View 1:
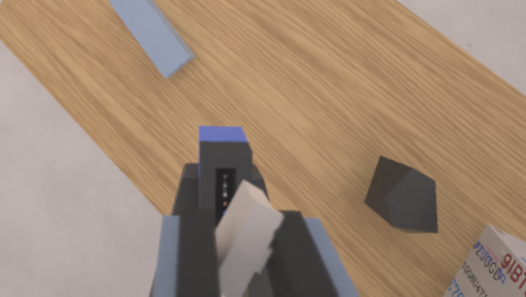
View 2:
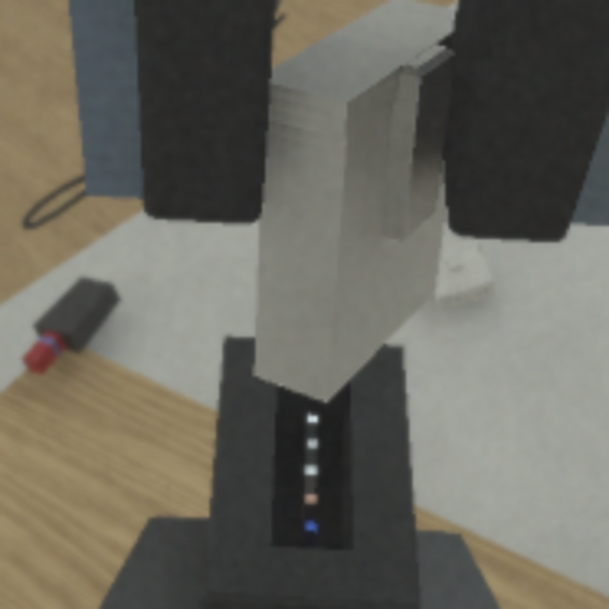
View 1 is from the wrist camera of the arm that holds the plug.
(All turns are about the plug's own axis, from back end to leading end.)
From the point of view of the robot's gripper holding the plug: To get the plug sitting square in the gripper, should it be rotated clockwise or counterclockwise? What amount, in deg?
counterclockwise, 29.3°
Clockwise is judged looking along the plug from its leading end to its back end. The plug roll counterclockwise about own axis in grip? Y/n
yes
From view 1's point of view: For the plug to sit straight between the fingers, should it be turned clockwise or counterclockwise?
counterclockwise
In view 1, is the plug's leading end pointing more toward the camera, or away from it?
away
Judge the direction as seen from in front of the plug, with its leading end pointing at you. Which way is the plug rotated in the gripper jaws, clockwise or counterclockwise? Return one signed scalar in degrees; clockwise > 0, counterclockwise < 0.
-29.3
